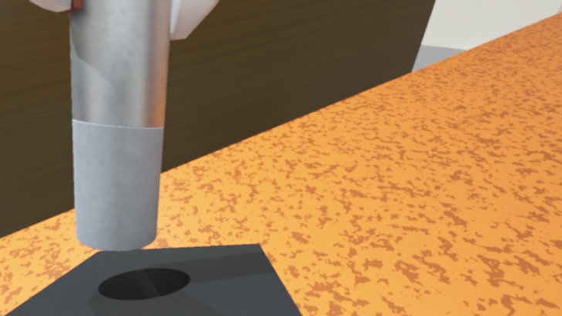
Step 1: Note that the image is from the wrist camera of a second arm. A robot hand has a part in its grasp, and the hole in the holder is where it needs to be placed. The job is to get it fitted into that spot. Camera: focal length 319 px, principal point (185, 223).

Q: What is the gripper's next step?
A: Tilt the part's back end 7 deg to the left and 13 deg further from the camera, pivoting on its tip. Move the part 4.1 mm to the right and 1.1 mm nearer to the camera. Then slide it straight in.
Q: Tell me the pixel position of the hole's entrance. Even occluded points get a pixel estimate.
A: (144, 281)
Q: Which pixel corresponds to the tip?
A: (117, 235)
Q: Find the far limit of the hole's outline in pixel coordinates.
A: (142, 269)
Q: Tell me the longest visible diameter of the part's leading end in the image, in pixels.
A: 81 px
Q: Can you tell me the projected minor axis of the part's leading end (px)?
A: 31 px
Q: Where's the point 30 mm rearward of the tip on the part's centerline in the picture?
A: (120, 51)
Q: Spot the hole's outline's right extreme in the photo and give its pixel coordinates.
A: (189, 276)
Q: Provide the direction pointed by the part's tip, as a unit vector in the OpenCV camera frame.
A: [-0.09, 0.93, 0.34]
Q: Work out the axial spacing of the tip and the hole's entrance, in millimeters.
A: 9.0 mm
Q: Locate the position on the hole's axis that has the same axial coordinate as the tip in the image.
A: (140, 234)
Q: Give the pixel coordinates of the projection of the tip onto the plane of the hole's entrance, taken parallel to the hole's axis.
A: (122, 283)
